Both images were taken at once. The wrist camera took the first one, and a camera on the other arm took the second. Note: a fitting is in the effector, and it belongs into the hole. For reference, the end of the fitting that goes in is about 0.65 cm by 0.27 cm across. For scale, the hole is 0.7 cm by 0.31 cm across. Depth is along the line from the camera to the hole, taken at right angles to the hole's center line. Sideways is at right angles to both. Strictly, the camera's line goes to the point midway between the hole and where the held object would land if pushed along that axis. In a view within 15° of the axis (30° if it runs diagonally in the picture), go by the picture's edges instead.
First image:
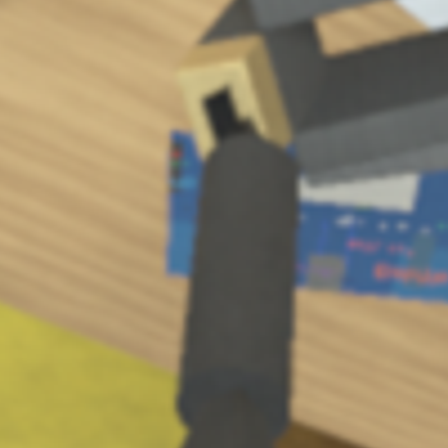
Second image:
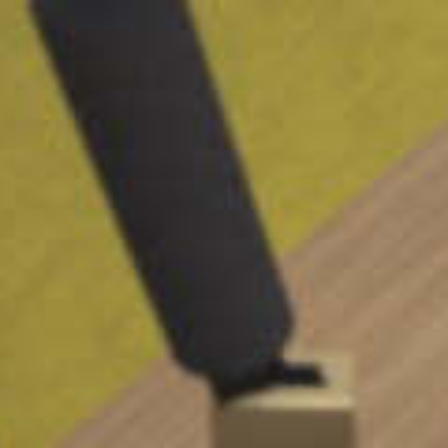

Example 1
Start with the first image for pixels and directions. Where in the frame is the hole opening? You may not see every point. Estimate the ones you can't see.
[223, 120]

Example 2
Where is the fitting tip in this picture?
[253, 141]

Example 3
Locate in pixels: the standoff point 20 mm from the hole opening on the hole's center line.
[159, 213]

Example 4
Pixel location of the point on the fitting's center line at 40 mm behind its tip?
[232, 422]

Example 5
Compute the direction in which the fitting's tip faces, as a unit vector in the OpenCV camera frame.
[0.02, -0.54, 0.84]

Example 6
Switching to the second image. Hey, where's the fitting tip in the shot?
[252, 384]

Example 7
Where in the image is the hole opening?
[284, 374]

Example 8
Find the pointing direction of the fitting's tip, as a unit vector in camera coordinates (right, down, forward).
[0.21, 0.81, 0.55]

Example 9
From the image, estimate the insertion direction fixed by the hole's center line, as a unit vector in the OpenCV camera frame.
[0.00, 0.92, 0.40]

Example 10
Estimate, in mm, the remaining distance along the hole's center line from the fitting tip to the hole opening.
1.1 mm

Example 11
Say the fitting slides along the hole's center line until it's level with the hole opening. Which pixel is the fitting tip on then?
[253, 395]

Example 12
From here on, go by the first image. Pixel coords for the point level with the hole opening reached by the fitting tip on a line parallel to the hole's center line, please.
[256, 136]

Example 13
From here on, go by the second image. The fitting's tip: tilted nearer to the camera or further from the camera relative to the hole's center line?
further

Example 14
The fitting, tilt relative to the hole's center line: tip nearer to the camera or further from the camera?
further

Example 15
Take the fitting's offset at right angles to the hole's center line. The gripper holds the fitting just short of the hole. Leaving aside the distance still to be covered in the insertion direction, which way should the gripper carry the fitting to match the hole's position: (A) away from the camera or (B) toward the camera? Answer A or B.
A

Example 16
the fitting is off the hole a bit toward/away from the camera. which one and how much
toward, 2.8 mm

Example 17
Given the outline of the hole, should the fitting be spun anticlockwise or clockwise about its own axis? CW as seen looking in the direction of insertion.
clockwise

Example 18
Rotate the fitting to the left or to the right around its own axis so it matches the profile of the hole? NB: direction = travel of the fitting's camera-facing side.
left
